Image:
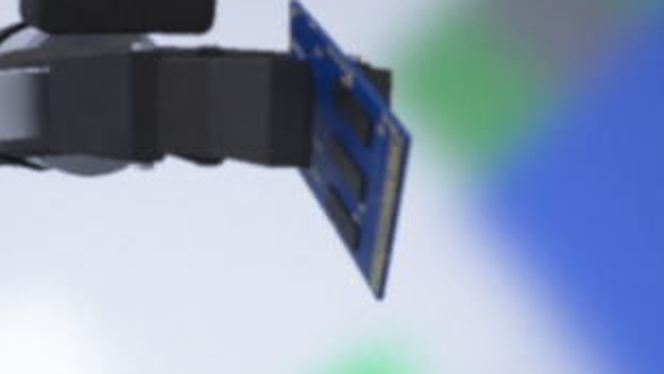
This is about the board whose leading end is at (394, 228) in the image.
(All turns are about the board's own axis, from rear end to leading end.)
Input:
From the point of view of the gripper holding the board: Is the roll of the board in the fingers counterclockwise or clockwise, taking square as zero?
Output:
Clockwise
